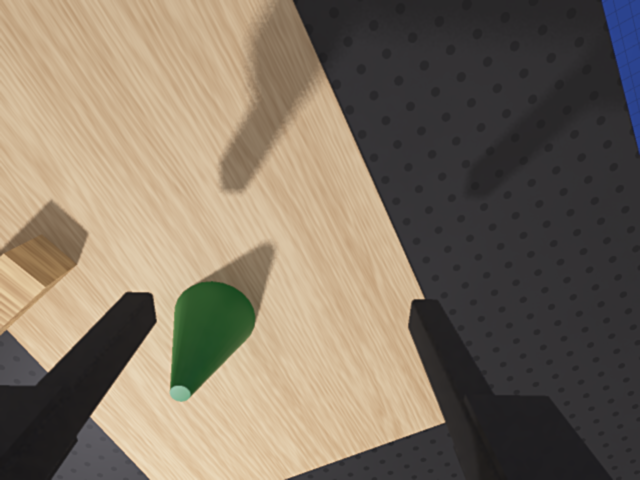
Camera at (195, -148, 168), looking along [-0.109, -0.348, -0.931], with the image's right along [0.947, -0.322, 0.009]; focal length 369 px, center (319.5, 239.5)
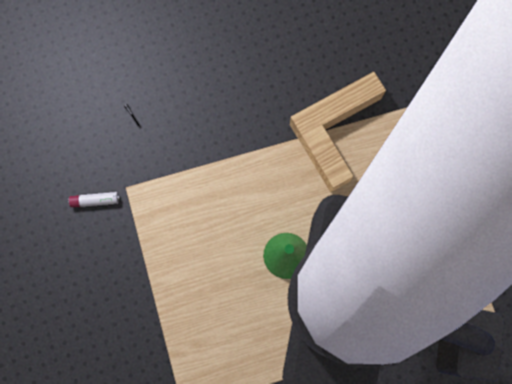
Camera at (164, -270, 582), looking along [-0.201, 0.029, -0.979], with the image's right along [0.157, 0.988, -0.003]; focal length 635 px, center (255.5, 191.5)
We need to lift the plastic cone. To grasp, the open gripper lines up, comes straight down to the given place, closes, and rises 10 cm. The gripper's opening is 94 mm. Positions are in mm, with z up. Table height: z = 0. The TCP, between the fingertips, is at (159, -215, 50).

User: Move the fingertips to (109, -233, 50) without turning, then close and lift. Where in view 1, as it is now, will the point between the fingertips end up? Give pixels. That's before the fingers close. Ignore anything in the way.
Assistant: (184, 383)

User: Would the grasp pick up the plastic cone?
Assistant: Yes.

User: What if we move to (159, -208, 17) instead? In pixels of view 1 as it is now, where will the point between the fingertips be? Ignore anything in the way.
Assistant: (284, 259)

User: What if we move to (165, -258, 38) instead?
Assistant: (334, 373)

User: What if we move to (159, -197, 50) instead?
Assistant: (265, 271)

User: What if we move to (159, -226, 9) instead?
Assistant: (298, 285)

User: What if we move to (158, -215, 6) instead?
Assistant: (288, 262)
